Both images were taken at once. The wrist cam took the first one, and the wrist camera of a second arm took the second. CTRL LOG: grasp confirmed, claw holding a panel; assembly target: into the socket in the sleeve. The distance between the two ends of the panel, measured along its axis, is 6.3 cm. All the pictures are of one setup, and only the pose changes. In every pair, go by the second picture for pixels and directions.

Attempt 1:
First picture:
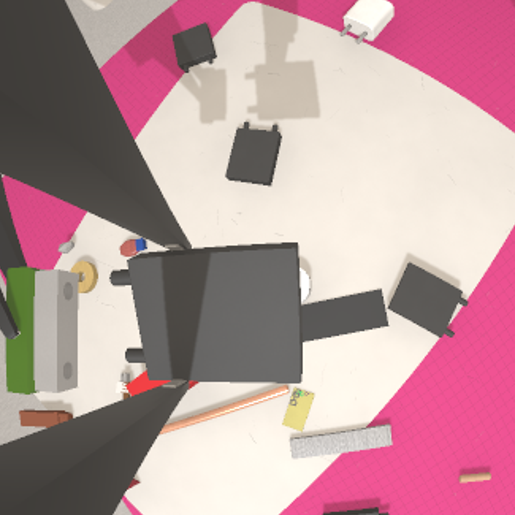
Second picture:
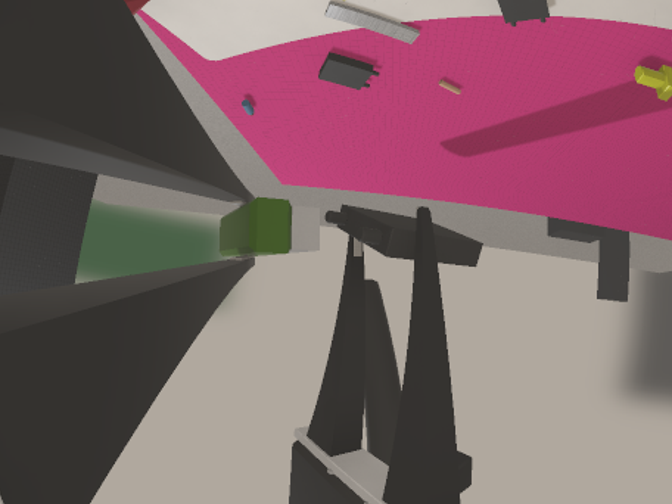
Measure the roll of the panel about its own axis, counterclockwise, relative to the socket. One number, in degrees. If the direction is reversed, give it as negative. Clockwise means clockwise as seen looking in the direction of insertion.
21
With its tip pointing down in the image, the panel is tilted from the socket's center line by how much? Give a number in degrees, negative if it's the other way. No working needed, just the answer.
-3
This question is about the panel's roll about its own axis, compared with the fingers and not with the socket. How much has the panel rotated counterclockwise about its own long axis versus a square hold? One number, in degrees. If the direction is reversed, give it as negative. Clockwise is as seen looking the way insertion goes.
21
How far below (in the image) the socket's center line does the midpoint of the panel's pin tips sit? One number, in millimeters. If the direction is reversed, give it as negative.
-5.3
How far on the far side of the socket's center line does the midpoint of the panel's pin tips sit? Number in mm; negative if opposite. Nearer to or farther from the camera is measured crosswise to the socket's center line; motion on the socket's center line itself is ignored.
-4.4
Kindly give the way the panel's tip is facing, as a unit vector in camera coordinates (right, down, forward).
[-0.95, -0.11, -0.28]

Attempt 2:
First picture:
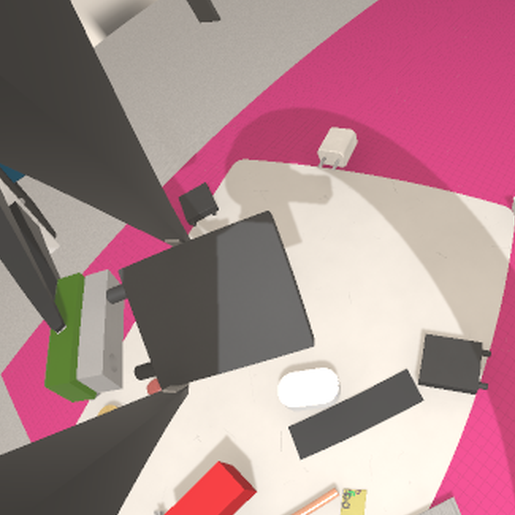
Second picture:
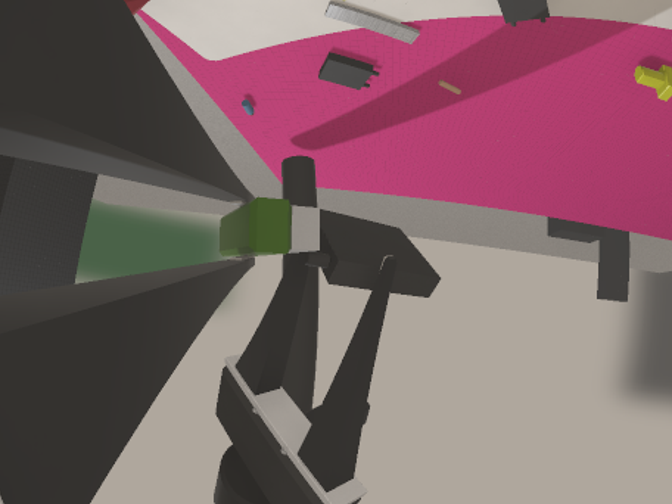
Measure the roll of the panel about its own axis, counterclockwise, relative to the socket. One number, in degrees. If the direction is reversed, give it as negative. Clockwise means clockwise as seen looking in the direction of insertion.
37
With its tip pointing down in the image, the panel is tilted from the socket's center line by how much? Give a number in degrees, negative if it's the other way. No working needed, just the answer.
-7
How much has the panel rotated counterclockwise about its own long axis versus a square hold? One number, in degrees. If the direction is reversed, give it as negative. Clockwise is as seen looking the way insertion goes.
10
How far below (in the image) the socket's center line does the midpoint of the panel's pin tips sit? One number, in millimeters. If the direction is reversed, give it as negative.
1.1
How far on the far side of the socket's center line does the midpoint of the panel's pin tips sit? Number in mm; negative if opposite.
4.9
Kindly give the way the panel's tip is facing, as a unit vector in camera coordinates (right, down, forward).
[-0.95, -0.17, -0.28]

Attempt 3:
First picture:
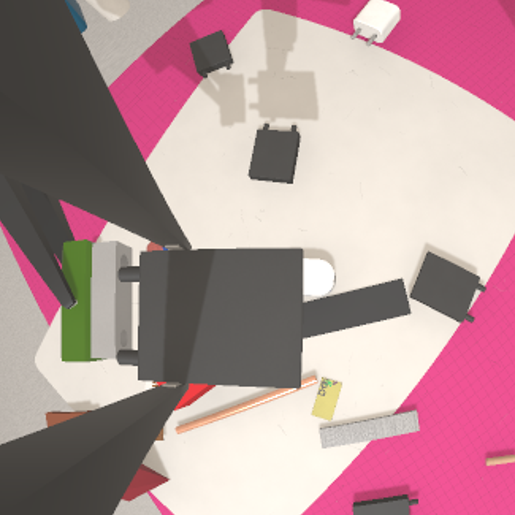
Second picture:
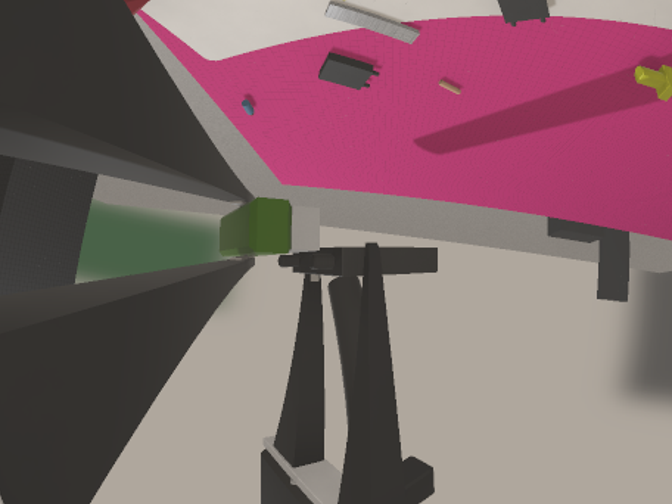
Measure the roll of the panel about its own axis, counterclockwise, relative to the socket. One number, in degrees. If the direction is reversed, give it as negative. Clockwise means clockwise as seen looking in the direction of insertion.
2
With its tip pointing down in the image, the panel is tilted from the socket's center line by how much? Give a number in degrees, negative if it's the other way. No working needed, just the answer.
2
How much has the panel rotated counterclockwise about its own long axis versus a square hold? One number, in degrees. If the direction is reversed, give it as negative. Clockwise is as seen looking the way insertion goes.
0
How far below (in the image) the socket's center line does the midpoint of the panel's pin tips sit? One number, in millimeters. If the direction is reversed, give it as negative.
11.0
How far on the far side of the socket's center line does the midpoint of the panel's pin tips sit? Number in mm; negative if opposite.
5.8
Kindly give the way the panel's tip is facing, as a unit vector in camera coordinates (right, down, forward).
[-0.94, -0.01, -0.35]

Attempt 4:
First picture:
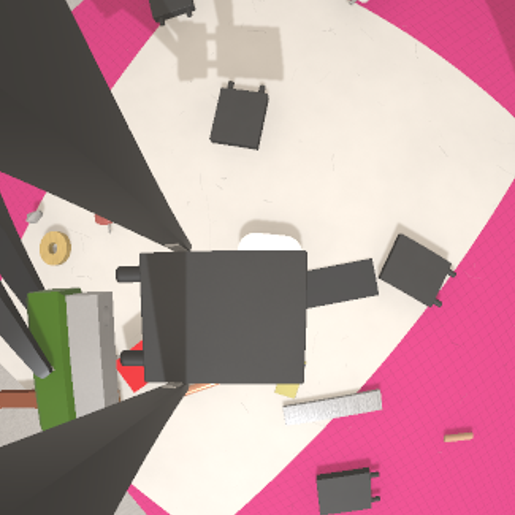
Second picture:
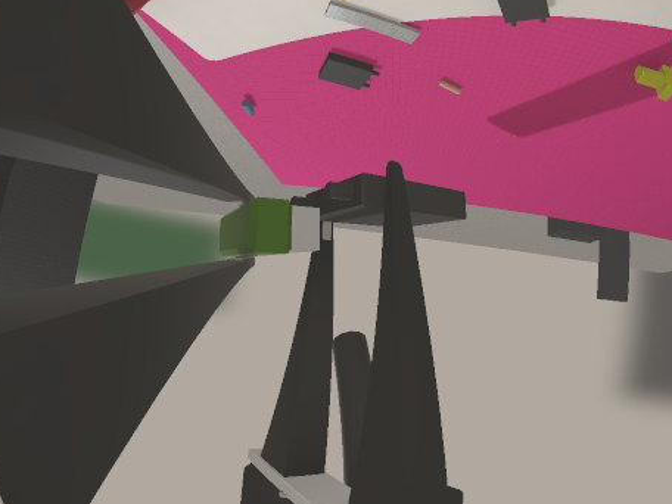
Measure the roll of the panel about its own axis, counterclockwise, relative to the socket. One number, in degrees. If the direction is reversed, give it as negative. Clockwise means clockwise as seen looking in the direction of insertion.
0
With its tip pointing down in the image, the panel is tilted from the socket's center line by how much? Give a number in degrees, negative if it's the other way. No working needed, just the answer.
0
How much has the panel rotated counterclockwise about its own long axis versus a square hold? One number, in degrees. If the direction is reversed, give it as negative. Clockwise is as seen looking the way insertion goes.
9
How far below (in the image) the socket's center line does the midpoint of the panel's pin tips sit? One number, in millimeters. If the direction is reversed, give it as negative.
-14.8
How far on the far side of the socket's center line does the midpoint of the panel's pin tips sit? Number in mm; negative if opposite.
-10.4
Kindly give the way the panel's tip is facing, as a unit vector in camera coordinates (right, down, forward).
[-0.95, -0.04, -0.32]

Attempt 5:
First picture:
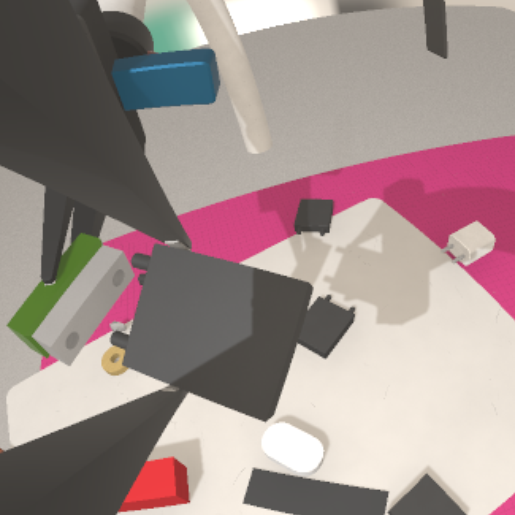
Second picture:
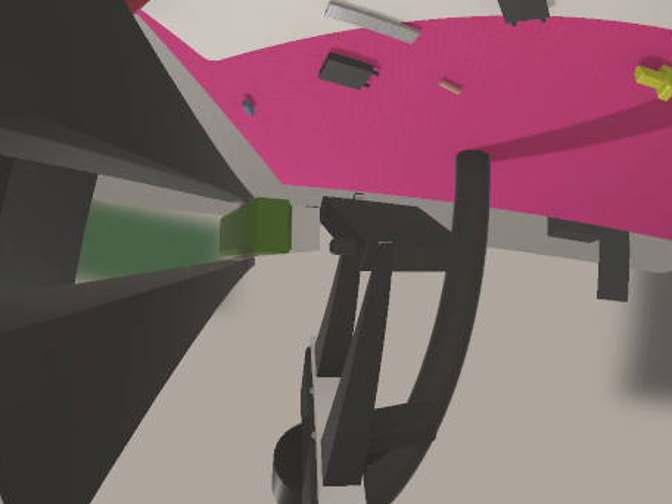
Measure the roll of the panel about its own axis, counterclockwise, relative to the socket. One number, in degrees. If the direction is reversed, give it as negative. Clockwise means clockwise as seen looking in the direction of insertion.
32
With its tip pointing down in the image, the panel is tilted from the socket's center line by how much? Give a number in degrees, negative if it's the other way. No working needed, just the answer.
0
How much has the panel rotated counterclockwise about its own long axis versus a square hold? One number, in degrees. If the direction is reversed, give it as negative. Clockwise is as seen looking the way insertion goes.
-1
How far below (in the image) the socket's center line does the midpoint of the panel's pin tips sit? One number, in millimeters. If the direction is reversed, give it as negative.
-3.1
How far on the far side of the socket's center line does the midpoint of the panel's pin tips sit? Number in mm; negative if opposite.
-8.3
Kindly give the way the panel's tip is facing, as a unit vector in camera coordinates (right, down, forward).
[-0.96, -0.05, -0.26]

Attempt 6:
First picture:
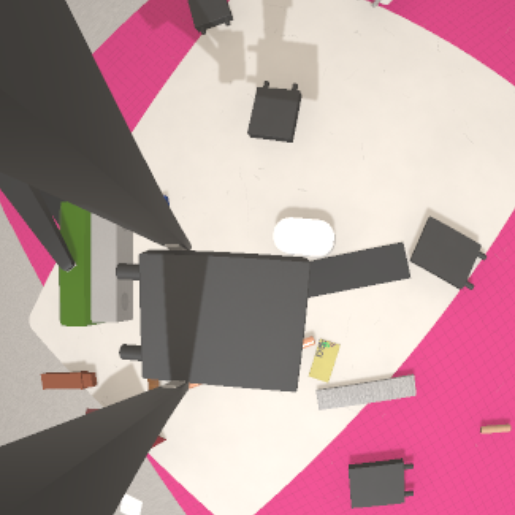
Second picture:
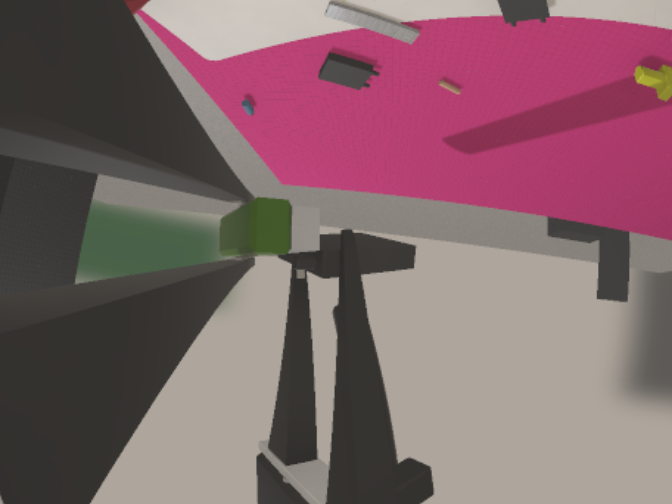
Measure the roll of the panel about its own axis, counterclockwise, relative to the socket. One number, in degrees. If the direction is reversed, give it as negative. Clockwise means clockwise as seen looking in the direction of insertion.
13
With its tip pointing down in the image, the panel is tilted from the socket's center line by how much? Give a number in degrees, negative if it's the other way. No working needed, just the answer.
5
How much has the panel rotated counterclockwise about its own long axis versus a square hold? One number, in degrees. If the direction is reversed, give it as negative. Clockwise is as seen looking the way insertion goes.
17
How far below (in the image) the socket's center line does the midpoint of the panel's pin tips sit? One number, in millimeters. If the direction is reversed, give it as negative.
9.4
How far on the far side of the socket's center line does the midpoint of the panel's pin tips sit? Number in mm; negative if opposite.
17.9
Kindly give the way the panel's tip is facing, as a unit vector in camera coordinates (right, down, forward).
[-0.92, 0.04, -0.38]
